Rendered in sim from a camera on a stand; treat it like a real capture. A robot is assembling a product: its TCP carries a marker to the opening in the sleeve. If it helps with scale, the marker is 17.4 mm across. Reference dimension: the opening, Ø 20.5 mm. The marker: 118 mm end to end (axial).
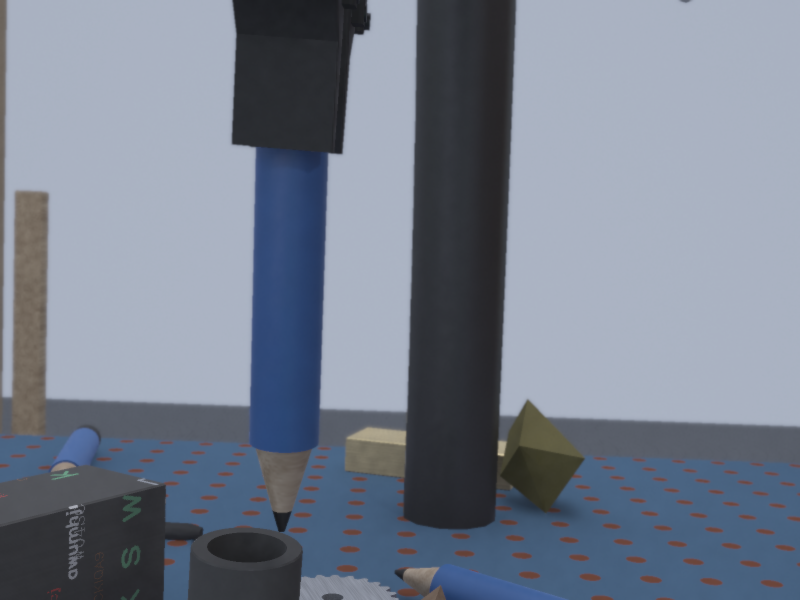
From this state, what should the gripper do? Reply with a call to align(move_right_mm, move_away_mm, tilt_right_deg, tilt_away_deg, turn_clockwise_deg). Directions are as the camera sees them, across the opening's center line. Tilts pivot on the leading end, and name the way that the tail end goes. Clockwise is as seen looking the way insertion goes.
align(-8.5, 4.9, 2, 2, 0)
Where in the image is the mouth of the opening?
[247, 546]
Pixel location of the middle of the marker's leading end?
[281, 530]
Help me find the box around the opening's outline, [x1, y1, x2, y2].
[207, 532, 286, 562]
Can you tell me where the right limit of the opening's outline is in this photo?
[286, 548]
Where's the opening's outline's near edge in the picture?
[245, 562]
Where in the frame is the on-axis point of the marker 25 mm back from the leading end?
[284, 436]
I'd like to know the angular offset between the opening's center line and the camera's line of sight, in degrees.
68
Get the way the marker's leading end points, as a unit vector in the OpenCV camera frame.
[-0.05, 0.99, 0.16]
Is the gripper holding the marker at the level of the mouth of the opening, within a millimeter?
No
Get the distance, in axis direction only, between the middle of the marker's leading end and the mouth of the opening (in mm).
6.5
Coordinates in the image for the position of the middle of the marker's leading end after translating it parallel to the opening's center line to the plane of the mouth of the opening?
[279, 555]
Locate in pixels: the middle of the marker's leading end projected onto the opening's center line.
[248, 522]
